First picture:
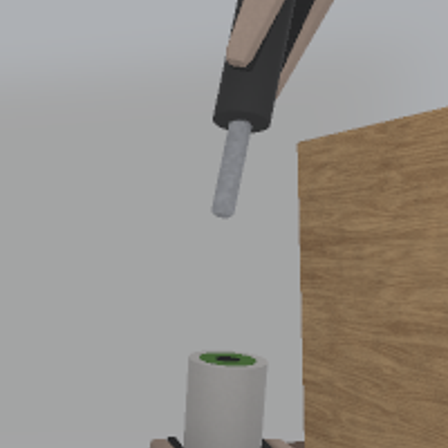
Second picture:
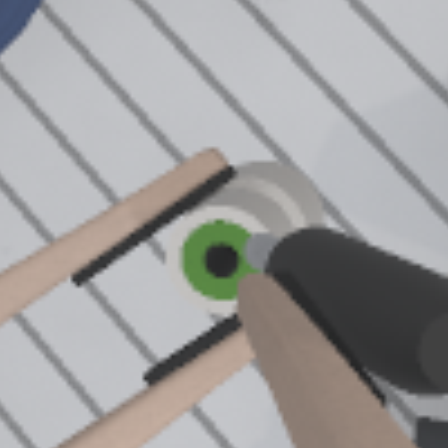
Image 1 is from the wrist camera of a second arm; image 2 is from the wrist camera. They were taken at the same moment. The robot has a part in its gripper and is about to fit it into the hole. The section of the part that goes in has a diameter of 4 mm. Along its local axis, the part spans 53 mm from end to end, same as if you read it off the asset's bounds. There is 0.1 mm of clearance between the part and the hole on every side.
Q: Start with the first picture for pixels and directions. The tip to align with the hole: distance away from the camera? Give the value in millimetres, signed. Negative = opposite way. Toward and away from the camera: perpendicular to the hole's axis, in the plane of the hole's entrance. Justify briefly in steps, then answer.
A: Tip at x=221, y=215, hole at x=227, y=359
Gap along the axis ≈ 24.5 mm
Pushed straight in, it lands at x=213, y=347
Its miss has a component of 11.0 px away from the camera
Scale that way ≈ 1.27 px/mm
Offset = 11.0 / 1.27 = 8.7 mm
Answer: -8.7

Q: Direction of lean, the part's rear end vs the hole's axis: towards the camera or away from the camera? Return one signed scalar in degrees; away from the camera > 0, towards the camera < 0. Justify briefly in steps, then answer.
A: If it were straight, the part would be seen about 85° from end-on
It's seen about 107° from end-on
Its rear end leans 107 - 85 = 22° away from the camera, so its tip points towards the camera
Answer: 22

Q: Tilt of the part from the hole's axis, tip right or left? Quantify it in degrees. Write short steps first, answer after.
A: Tip at x=221, y=215
20 mm back along its center line: x=243, y=112
If it were straight, that would be at x=229, y=102
The difference has a component of 14.6 px right
At about 5.91 px/mm, that's 14.6 / 5.91 = 2.5 mm
Its rear end leans asin(2.5 / 20) = 7° that way, so its tip points left
Answer: 7° left
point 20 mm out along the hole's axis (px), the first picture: x=235, y=246
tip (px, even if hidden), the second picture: x=260, y=249
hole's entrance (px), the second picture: x=221, y=260
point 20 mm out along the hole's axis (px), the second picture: x=195, y=286
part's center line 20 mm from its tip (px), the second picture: x=322, y=281
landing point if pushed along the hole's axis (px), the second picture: x=286, y=221

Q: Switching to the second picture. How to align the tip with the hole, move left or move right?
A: left
